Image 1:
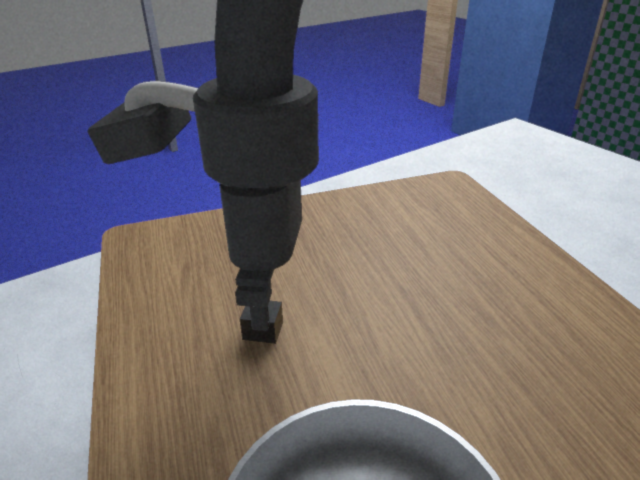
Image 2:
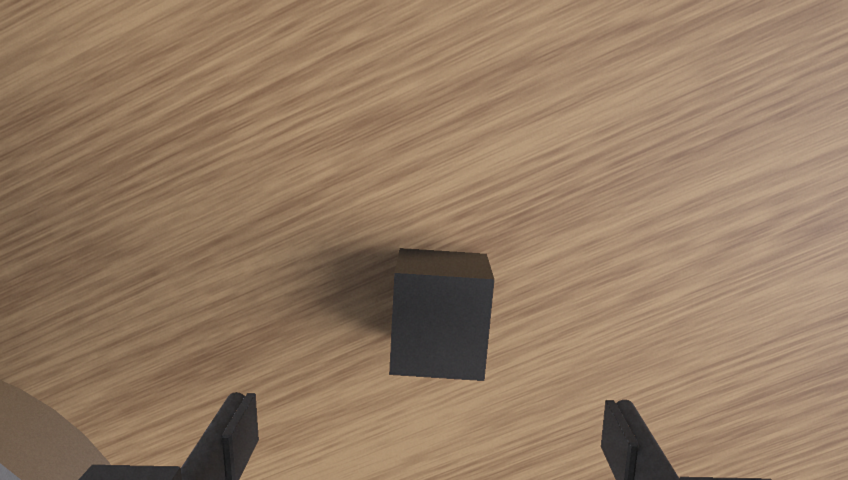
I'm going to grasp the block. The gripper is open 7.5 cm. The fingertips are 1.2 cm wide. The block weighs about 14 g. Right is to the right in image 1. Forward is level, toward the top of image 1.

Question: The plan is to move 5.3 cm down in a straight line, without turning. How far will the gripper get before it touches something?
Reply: About 4.7 cm
